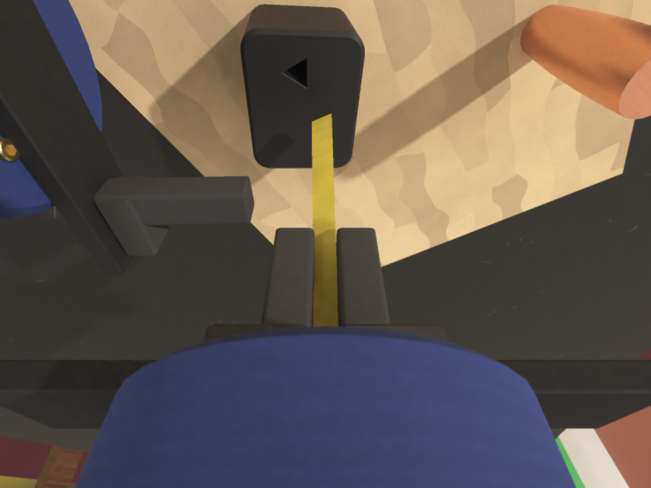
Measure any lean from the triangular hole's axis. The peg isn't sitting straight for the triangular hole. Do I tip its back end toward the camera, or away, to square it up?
Toward

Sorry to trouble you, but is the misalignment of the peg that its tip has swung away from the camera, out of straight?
No

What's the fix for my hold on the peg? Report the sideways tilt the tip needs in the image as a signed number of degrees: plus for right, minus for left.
-6°

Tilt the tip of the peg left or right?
Left

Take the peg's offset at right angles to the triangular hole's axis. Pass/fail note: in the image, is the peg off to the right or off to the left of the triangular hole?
Off to the right

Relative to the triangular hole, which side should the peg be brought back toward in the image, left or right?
Left

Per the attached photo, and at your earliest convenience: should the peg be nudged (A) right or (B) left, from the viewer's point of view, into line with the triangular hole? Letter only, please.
B

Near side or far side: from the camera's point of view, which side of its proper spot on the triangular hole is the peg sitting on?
Far side

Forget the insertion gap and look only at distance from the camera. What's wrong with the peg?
Too far from the camera.

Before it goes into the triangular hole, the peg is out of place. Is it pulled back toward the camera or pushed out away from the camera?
Pushed out
